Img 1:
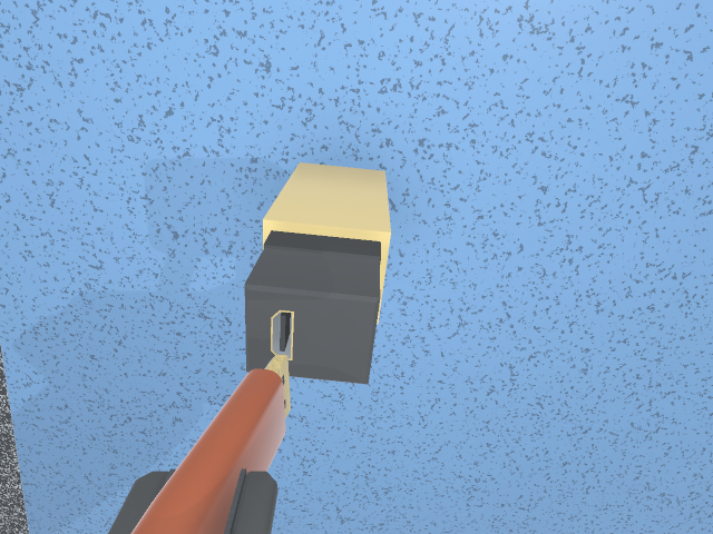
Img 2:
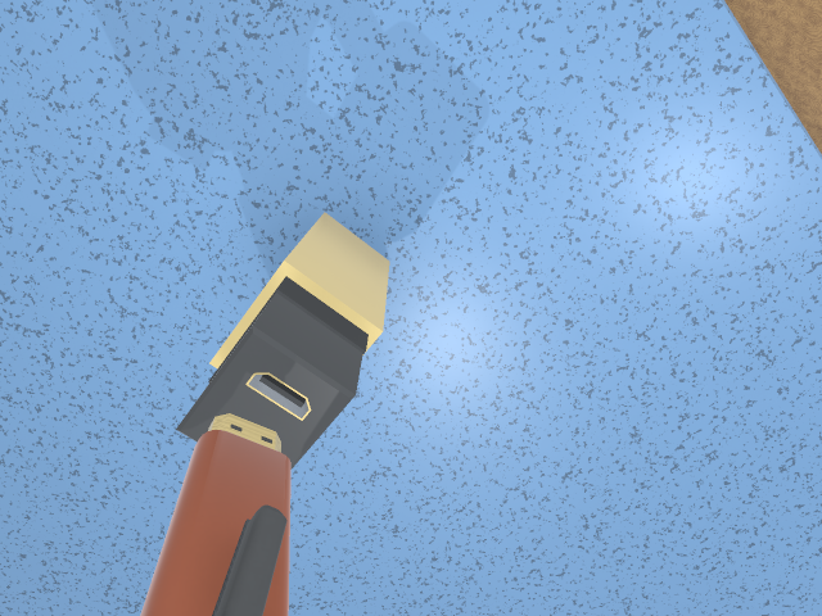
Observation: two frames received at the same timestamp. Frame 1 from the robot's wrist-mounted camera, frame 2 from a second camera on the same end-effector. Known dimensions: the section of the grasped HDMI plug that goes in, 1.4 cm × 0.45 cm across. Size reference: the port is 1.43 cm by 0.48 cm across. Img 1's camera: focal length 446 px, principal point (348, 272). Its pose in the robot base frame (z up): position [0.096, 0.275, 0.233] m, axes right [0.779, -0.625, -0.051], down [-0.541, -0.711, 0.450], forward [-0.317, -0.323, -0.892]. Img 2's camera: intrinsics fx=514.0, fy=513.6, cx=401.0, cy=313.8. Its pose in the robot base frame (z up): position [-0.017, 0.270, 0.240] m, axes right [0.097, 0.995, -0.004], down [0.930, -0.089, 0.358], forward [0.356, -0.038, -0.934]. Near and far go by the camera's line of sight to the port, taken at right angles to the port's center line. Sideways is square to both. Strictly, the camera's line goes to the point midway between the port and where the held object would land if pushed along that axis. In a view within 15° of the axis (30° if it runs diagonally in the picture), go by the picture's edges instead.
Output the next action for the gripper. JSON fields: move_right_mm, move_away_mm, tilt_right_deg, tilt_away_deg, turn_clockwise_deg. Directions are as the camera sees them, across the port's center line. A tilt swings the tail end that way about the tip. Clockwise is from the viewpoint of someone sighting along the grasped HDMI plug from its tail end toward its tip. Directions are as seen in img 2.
{"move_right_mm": 3.0, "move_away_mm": -1.7, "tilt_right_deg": -9, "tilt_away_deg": 6, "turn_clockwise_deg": 6}
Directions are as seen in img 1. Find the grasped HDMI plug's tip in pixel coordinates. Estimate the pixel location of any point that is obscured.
(280, 381)
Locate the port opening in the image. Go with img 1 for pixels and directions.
(282, 335)
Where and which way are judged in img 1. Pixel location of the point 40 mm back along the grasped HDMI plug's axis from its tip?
(193, 527)
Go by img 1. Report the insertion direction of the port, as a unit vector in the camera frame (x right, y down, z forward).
[0.05, -0.45, 0.89]
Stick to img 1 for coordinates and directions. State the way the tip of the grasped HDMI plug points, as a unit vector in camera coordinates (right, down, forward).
[0.17, -0.30, 0.94]
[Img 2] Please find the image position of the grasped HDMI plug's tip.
(248, 431)
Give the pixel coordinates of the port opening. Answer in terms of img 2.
(281, 394)
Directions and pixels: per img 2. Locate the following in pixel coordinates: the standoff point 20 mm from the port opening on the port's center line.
(257, 448)
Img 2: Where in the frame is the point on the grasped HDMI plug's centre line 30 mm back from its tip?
(229, 544)
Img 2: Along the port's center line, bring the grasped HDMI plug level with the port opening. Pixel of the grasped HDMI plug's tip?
(266, 394)
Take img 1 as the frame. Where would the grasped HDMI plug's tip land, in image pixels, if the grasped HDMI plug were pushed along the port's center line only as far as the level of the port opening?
(290, 344)
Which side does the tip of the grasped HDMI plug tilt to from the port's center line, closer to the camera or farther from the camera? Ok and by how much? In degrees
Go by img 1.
farther, 6°
